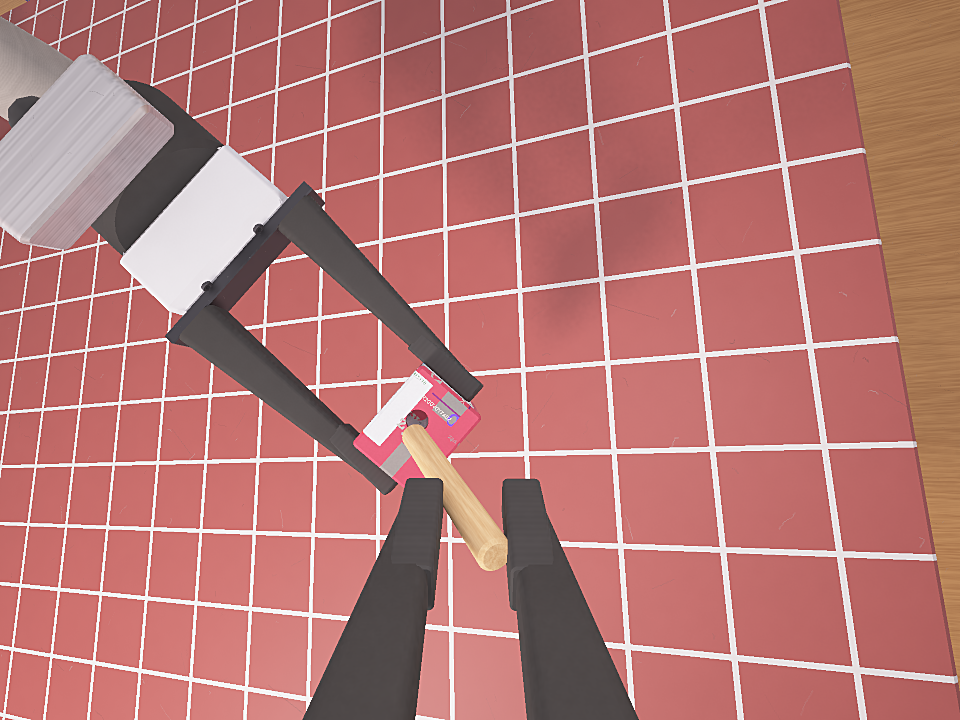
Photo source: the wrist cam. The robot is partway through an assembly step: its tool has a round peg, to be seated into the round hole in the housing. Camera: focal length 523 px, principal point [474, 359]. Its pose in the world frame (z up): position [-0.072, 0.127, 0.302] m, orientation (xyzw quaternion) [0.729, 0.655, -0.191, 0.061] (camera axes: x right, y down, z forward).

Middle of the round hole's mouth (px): [417, 420]
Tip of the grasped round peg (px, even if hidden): [413, 434]
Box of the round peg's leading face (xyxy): [404, 425, 422, 443]
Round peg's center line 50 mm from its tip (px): [465, 510]
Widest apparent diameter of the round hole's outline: 23 px
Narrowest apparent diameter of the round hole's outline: 23 px
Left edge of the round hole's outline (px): [405, 421]
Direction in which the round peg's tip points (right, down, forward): [-0.36, -0.25, 0.90]
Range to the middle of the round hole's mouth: 21.0 cm
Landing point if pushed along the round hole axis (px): [417, 421]
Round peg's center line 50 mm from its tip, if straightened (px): [404, 471]
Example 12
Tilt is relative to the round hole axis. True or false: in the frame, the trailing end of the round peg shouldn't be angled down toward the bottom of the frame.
True
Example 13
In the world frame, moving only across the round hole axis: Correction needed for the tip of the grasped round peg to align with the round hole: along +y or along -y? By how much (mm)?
+y, 0.1 mm
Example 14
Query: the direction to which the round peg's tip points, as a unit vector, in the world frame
[-0.45, -0.61, -0.65]
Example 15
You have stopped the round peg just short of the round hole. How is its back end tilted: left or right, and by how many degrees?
Right, 17°
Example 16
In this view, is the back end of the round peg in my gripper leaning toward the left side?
No
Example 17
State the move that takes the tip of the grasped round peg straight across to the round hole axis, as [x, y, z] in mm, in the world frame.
[0.0, 0.1, 0.0]
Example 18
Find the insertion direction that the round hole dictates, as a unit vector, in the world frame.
[-0.24, -0.40, -0.89]
